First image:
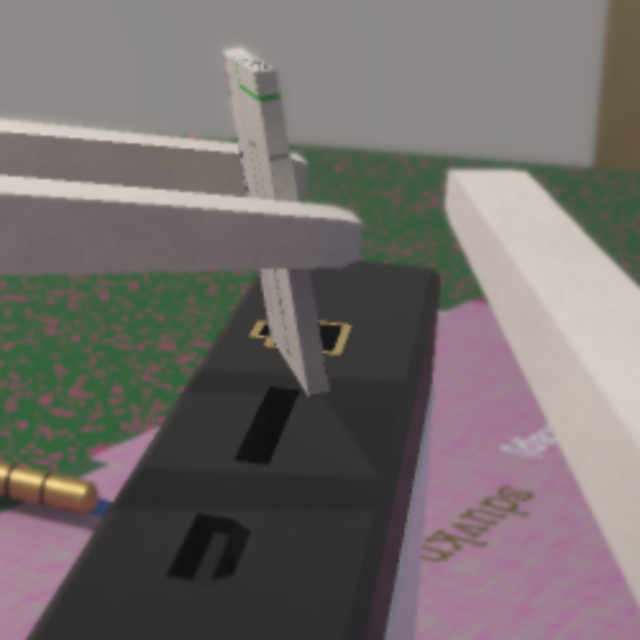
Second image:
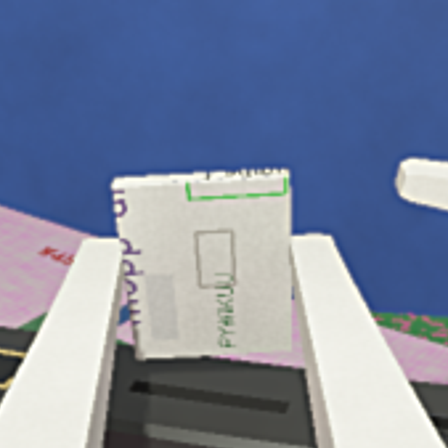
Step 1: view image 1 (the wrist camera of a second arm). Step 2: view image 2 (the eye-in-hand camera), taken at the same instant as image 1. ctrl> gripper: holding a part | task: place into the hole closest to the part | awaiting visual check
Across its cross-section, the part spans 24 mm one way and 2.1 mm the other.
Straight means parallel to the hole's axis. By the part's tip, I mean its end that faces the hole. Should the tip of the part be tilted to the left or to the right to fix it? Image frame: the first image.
The tip should be tilted to the left.

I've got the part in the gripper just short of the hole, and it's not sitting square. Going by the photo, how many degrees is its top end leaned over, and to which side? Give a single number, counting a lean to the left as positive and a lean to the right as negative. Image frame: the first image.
13°

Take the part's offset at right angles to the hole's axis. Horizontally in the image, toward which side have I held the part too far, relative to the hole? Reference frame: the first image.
The right.
